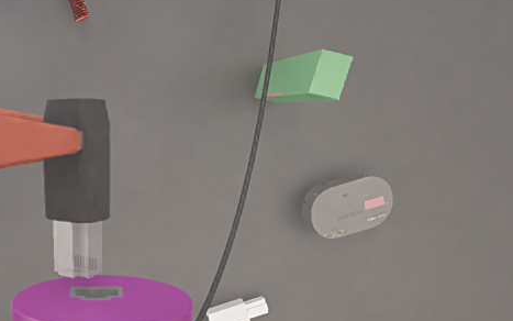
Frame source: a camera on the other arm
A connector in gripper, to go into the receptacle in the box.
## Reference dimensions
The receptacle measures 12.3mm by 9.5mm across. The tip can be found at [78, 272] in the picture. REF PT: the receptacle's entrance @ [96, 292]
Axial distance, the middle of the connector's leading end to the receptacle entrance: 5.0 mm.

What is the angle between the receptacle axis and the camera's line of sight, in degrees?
73
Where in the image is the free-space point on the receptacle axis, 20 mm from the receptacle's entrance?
[95, 219]
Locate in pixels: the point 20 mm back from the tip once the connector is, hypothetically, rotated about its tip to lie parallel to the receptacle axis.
[77, 199]
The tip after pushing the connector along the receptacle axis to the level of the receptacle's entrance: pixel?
[78, 290]
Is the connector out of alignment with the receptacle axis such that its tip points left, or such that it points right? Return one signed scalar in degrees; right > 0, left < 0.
0
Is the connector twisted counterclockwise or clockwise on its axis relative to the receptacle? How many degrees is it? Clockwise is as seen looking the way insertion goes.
35° clockwise
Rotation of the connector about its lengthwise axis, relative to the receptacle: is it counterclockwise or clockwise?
Clockwise
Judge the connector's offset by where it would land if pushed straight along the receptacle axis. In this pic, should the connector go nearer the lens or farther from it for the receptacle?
Nearer
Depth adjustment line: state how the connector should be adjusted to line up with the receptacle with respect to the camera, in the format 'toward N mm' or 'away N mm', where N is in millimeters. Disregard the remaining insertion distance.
toward 1.9 mm
